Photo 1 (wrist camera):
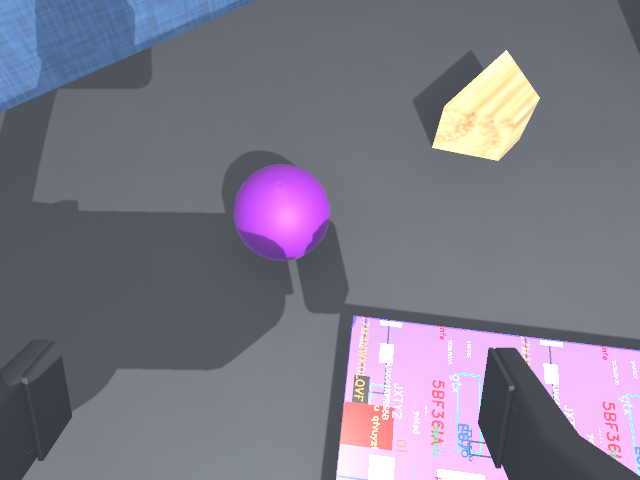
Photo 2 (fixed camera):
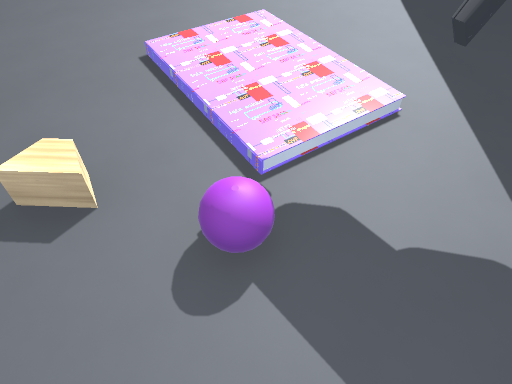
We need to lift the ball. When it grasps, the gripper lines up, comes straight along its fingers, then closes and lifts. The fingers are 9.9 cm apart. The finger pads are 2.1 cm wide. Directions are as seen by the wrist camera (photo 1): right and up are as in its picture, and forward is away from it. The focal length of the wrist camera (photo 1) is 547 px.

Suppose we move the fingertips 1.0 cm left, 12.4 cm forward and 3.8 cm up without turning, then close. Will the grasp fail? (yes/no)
yes

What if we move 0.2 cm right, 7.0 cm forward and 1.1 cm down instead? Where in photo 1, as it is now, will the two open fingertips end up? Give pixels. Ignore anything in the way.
(160, 360) and (431, 365)
